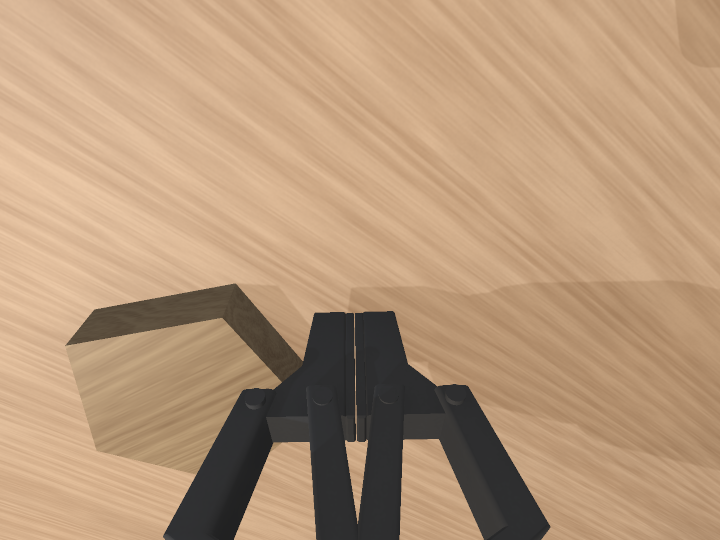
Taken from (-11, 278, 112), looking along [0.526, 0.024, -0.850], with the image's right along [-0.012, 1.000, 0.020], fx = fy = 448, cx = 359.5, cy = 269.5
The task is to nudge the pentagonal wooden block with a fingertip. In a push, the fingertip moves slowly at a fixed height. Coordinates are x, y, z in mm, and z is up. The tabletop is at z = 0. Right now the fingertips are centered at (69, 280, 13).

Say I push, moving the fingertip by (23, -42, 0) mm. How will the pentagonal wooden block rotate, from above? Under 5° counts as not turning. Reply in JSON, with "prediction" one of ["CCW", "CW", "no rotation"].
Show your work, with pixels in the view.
The push goes from (354, 325) to (219, 384).
In the view, it goes mostly left.
The center of mass is at (196, 388). Projected to the push's height, it's at (192, 398).
The push's line passes through the center of mass.
Pushing left, through the center of mass, slides it with almost no turn.
Answer: {"prediction": "no rotation"}

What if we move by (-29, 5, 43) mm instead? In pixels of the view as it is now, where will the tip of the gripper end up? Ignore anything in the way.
(384, 350)

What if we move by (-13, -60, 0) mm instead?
(127, 289)

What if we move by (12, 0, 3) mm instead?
(354, 364)

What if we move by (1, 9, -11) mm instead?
(385, 305)
